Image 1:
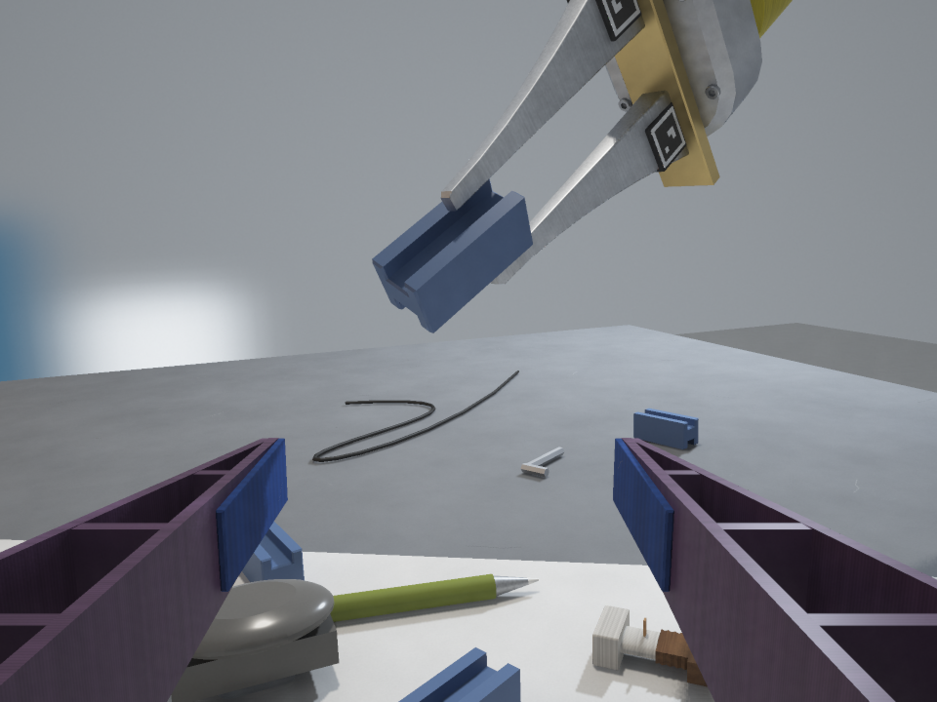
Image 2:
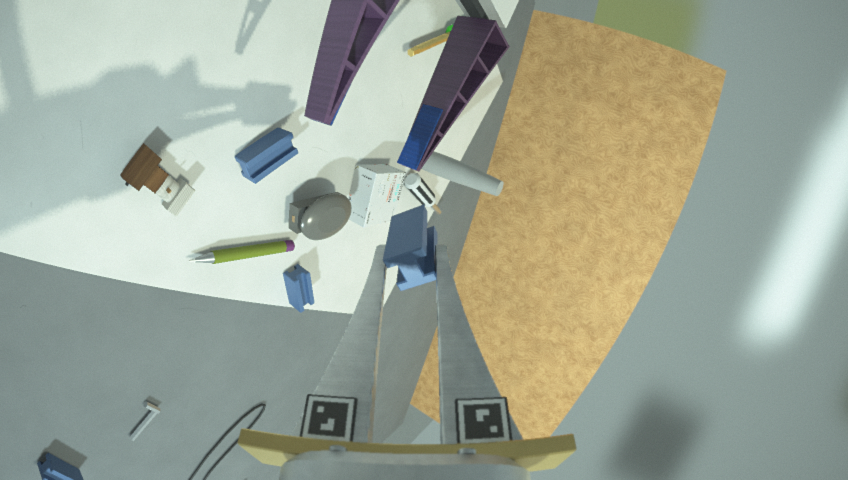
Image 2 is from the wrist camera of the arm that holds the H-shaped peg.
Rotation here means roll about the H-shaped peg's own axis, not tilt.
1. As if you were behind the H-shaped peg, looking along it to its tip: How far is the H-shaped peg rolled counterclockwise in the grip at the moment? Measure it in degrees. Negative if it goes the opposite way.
23
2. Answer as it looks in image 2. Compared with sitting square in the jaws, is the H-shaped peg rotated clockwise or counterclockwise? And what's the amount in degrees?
23° counterclockwise
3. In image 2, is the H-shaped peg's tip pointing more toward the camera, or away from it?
away
